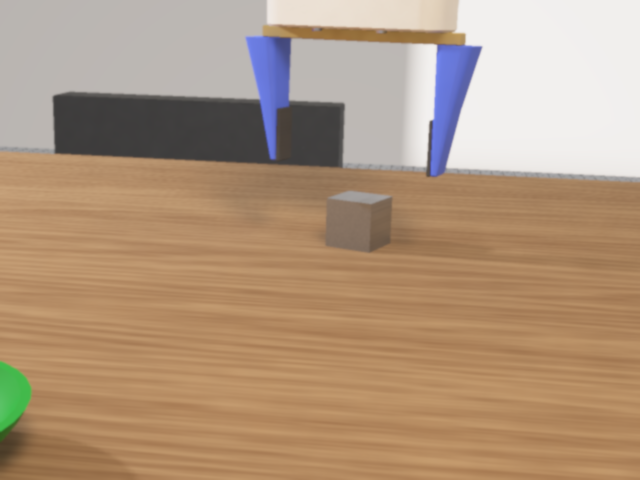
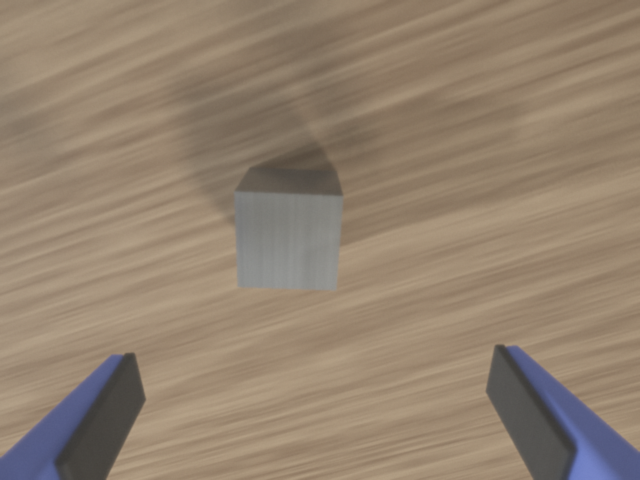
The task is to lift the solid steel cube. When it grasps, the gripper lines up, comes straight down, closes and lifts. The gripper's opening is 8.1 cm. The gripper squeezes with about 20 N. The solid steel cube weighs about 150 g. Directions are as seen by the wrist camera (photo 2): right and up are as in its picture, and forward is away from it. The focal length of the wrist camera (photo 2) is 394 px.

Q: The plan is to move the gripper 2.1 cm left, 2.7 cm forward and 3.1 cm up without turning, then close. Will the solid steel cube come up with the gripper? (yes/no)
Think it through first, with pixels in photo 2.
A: Open fingertips: (112, 242) and (380, 237)
Their height above the table: 0.9 cm
Way in: clear.
The fingers overlap it by 1.7 cm from their tips.
Width at the pads: 2.6 cm
Once gripped, the pads press on it head-on.
Weight: about 150 g
Center of mass: (290, 225), 0.8 cm horizontally from the middle of where it's gripped
The pads can hold that.
Answer: yes

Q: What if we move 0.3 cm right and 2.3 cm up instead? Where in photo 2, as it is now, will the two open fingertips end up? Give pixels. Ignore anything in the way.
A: (155, 275) and (503, 268)

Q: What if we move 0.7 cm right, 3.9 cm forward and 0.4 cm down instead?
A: (215, 345) and (458, 340)

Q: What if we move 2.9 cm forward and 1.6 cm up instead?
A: (184, 291) and (448, 285)
